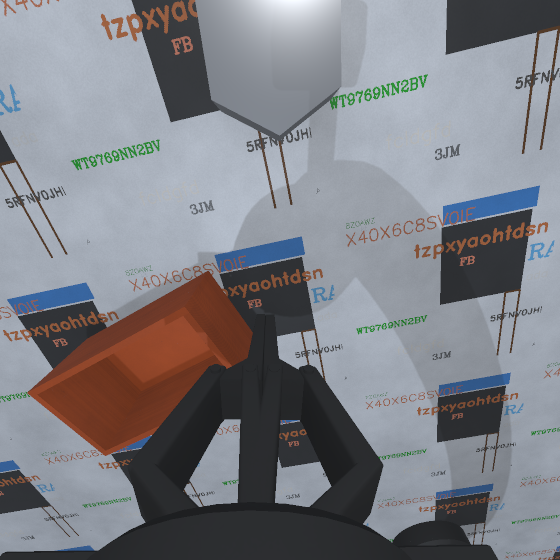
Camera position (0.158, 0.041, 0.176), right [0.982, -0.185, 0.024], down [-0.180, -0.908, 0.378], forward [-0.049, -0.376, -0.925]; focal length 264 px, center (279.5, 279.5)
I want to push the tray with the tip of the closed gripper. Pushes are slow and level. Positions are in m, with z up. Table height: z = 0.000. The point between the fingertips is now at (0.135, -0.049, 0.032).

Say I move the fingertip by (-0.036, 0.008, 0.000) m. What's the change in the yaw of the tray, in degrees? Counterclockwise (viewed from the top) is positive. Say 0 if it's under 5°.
7

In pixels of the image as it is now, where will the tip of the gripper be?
(206, 329)

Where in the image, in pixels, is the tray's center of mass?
(161, 356)

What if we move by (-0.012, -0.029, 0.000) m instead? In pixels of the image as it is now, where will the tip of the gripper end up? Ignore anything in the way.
(256, 369)

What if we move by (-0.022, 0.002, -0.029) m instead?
(236, 312)

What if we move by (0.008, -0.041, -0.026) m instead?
(286, 354)

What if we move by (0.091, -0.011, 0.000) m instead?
(409, 320)

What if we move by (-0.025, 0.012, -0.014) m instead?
(225, 310)

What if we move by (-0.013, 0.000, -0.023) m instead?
(247, 316)
